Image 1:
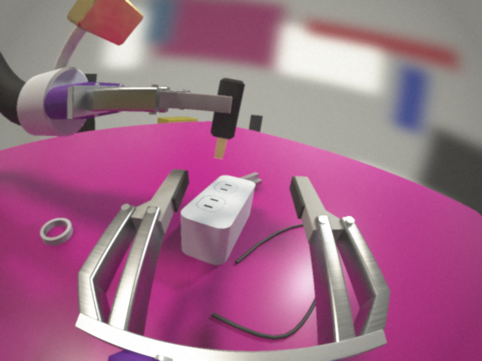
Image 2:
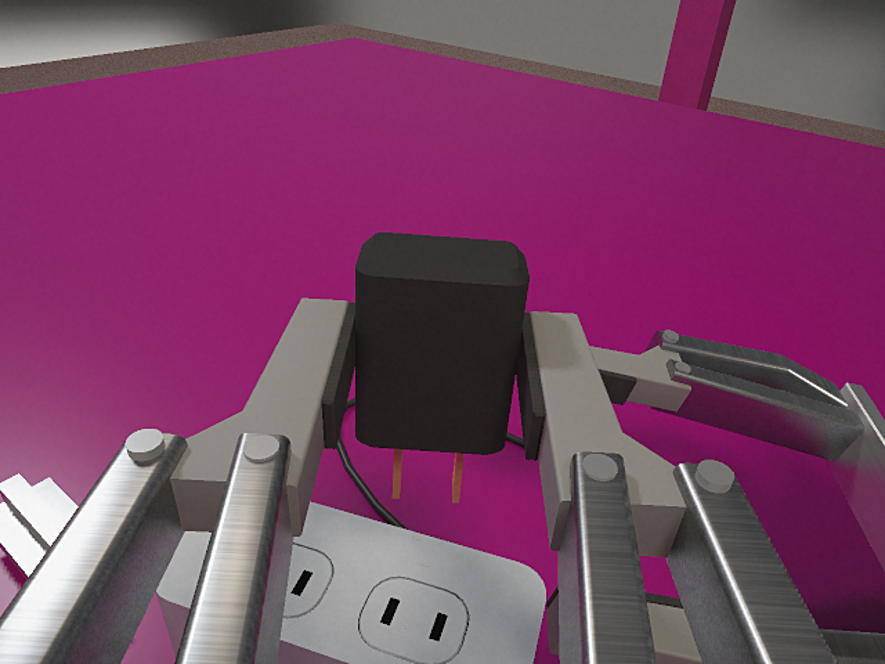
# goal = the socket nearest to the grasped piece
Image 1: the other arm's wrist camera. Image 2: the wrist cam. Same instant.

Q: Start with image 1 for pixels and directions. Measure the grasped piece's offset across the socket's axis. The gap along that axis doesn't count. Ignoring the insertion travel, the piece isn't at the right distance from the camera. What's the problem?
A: It's too close to the camera.
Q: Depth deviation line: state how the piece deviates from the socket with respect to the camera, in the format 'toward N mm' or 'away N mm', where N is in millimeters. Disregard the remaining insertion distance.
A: toward 1.5 mm
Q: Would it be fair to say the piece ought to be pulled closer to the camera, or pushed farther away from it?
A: pushed
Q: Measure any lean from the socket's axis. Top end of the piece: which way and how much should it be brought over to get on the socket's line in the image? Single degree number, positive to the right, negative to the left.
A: -3°
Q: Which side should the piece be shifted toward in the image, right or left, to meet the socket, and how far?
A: Left, 2.7 mm
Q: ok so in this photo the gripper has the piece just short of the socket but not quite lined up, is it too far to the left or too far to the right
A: too far to the right
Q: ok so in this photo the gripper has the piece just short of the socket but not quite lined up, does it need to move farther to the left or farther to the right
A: farther to the left
